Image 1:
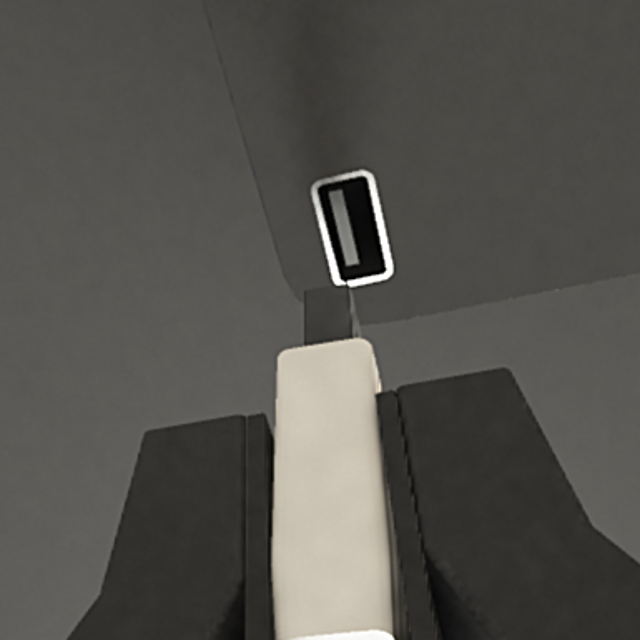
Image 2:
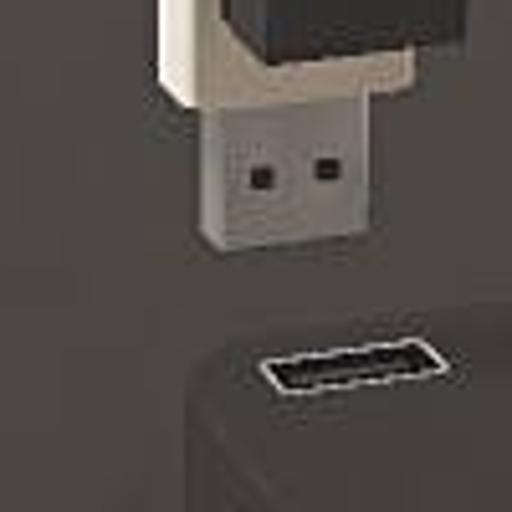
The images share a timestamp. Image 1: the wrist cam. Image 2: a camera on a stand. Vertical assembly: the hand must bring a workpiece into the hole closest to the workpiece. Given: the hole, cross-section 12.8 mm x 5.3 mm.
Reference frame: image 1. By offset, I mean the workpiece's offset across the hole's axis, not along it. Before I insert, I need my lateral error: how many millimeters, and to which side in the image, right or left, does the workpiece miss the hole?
2.8 mm, left

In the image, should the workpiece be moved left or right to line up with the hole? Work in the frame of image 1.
Right

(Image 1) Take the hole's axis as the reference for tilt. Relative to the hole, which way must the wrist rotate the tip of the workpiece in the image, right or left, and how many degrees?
Left, 2 degrees

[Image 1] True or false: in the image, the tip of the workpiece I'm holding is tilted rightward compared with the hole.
True

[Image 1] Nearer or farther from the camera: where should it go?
nearer

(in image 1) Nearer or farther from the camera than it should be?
farther
